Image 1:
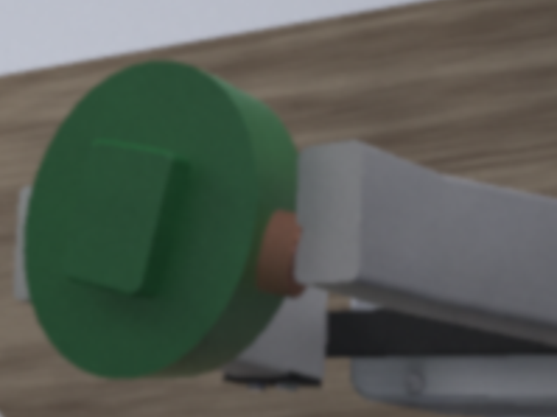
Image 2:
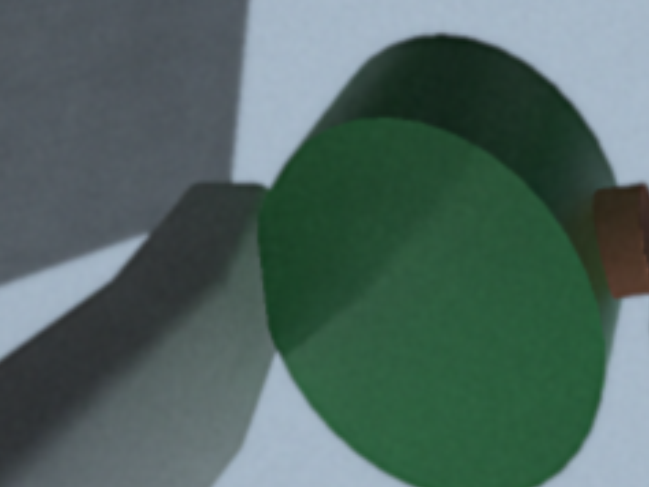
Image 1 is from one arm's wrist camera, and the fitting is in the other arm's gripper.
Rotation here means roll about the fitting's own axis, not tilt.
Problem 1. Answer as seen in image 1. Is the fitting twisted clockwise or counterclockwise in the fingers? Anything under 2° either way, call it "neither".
clockwise
